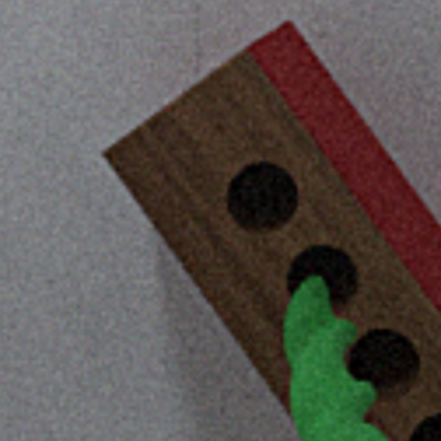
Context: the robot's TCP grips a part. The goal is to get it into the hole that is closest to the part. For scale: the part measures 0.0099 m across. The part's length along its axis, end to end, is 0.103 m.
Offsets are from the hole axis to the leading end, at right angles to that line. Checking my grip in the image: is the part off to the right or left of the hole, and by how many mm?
Left, 1.1 mm
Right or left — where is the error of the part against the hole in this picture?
Left
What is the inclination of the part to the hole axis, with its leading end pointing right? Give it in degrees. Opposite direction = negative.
-1
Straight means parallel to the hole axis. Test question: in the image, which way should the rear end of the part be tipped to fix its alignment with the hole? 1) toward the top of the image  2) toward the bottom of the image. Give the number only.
1
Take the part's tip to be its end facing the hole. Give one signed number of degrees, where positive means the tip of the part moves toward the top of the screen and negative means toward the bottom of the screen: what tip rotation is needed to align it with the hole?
-6
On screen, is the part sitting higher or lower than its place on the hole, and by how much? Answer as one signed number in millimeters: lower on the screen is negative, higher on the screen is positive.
-3.9 mm
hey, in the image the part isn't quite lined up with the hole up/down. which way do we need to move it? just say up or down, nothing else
up
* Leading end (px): (315, 310)
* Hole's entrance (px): (322, 281)
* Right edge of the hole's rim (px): (359, 281)
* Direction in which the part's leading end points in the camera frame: [-0.03, -0.03, 1.00]
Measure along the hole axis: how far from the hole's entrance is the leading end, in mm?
Can't tell exactly when looking along the axis: roughly 0 to 13 mm. A side view would settle it.
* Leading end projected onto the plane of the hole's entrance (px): (315, 309)
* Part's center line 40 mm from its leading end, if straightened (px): (326, 367)
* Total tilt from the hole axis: 6°
